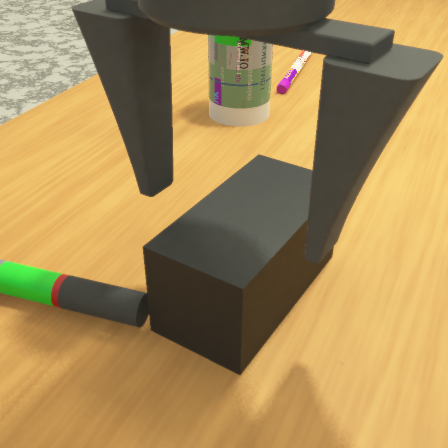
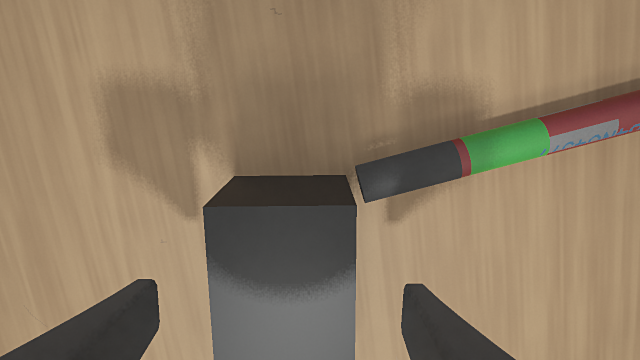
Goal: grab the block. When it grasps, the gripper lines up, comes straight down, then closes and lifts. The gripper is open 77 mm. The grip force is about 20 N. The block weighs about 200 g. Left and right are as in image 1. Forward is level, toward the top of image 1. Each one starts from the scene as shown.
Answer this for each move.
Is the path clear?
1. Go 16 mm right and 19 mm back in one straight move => Yes
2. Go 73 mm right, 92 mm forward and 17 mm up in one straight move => Yes
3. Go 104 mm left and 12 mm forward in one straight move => Yes
